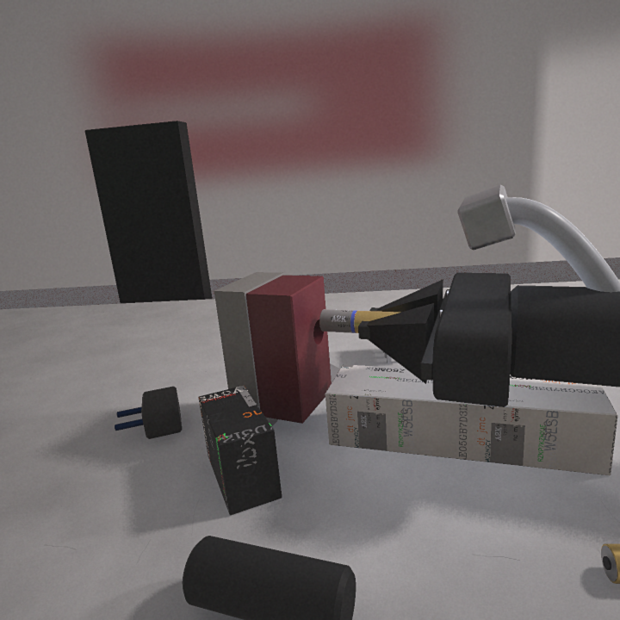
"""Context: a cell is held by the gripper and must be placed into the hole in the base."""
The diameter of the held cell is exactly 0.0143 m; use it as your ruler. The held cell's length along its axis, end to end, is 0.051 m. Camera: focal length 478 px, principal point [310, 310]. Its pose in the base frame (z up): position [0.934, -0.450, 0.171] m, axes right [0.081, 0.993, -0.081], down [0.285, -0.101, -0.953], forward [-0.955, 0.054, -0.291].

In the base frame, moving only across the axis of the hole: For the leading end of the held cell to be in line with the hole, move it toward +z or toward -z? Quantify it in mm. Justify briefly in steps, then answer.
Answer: Move toward the bottom of the picture ≈ 7.8 mm, along [0.31, -0.17, -0.93]
Move away from the viewer ≈ 6.8 mm, along [-0.81, 0.46, -0.36]
z: 7.8 × -0.93 + 6.8 × -0.36 = -9.7 mm
Answer: 9.7 mm -z
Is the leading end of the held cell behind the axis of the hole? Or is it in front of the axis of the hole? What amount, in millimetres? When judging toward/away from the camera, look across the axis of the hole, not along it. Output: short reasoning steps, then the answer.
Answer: Tip at [323, 320], hole at [318, 332]
Gap along the axis ≈ 5.4 mm
Pushed straight in, it lands at [315, 319]
Its miss has a component of 4.3 px toward the viewer
Scale that way ≈ 0.62 px/mm
Offset = 4.3 / 0.62 = 6.9 mm
Answer: 6.9 mm in front
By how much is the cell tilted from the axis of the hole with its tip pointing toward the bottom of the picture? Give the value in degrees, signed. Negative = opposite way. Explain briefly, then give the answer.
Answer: Tip at [323, 320]
20 mm back along its center line: [352, 321]
If it were straight, that would be at [352, 322]
The difference has a component of 0.6 px toward the top of the picture
At about 1.59 px/mm, that's 0.6 / 1.59 = 0.4 mm
Its rear end leans asin(0.4 / 20) = 1° that way, so its tip points toward the bottom of the picture
Answer: 1
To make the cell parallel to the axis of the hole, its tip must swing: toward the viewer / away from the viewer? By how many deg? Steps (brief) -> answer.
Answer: If it were straight, the cell would be seen about 67° from end-on
It's seen about 70° from end-on
Its rear end leans 70 - 67 = 3° away from the viewer, so its tip points toward the viewer
Answer: 3° away
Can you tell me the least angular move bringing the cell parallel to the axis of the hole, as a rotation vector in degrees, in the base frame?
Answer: [0, 0, -3]
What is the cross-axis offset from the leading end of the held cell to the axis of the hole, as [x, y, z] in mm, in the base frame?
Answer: [-3.2, 1.8, -9.7]
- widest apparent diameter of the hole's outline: 25 px
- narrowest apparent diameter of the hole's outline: 10 px
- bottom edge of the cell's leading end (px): [322, 331]
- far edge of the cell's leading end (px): [326, 320]
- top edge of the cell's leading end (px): [323, 309]
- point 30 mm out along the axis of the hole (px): [361, 335]
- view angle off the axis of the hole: 66°
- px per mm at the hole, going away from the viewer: 0.6
